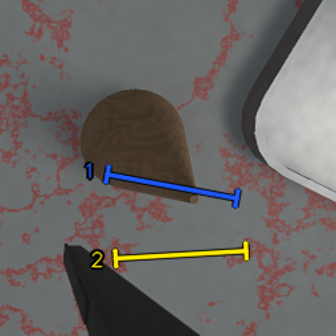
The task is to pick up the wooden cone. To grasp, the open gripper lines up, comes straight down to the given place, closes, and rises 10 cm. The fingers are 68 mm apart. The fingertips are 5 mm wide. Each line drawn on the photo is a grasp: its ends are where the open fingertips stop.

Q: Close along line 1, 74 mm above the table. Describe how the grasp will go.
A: It's held firmly, and lifts cleanly.
